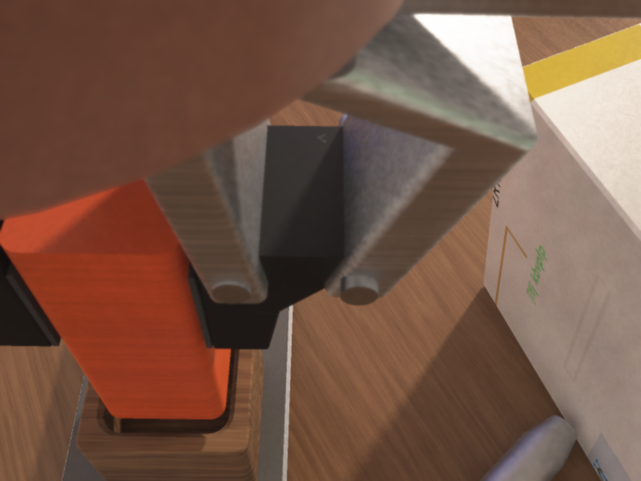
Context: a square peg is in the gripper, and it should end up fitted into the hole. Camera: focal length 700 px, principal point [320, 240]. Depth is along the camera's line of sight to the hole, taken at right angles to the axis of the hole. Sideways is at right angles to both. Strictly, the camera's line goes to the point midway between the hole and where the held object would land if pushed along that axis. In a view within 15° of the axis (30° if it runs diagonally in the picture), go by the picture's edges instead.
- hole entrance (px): [171, 371]
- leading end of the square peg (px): [172, 363]
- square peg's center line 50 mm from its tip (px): [111, 202]
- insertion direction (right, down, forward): [-0.02, 0.56, 0.83]
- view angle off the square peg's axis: 26.2°
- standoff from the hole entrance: 4 mm
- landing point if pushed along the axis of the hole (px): [175, 371]
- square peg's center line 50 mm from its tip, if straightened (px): [111, 202]
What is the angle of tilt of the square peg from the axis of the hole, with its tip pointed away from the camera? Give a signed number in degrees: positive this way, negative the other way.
+0.2
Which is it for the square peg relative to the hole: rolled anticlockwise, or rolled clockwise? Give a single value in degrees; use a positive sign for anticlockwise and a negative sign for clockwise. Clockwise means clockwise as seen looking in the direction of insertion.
0.0
